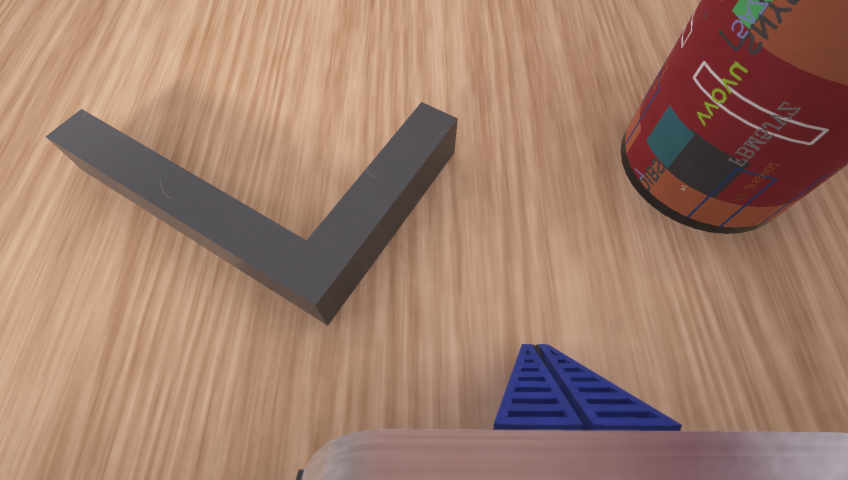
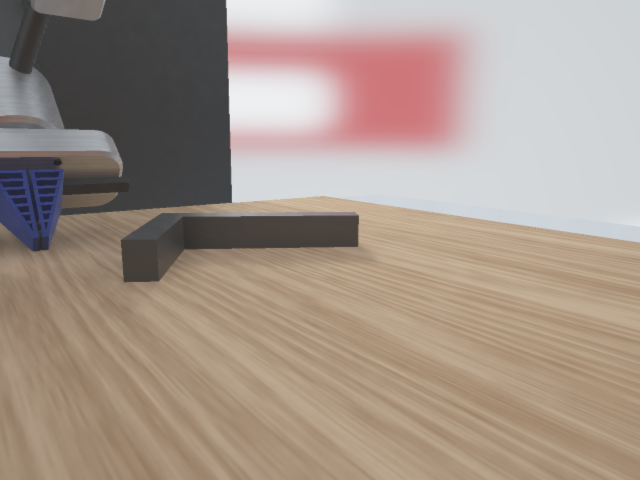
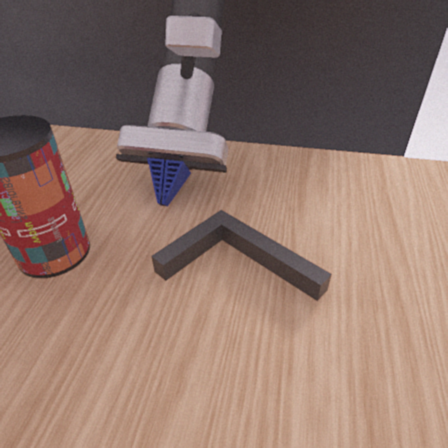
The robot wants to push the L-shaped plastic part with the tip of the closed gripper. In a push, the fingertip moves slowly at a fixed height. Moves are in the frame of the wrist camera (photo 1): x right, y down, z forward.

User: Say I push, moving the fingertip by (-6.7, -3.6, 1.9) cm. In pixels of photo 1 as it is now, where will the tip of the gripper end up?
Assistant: (331, 243)

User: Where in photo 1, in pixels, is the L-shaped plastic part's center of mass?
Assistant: (268, 203)

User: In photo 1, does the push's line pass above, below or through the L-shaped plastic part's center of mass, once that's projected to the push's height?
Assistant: Through it

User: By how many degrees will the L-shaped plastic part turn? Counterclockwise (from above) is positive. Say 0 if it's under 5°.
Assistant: 0

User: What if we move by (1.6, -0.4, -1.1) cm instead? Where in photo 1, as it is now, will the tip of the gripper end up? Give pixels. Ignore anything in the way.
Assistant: (597, 354)

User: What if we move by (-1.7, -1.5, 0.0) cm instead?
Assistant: (478, 310)
